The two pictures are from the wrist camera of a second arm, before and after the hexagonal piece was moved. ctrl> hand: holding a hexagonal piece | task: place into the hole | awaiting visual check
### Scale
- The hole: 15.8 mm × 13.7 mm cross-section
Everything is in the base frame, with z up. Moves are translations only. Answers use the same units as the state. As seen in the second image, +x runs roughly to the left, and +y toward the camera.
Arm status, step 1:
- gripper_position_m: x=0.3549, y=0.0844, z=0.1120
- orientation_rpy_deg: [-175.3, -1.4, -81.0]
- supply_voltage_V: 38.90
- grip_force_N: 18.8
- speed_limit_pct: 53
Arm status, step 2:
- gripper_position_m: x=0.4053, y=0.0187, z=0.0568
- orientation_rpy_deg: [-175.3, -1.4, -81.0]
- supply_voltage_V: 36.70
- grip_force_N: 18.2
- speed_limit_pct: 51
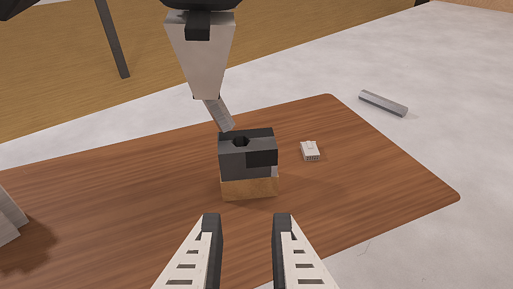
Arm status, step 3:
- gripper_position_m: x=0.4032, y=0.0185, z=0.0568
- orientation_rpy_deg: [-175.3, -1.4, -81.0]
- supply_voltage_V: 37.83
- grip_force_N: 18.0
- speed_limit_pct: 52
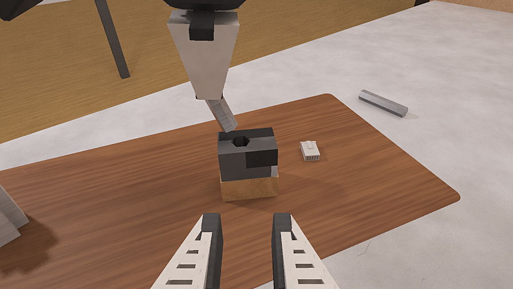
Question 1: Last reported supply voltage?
37.83 V

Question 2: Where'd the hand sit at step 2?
x=0.4053, y=0.0187, z=0.0568
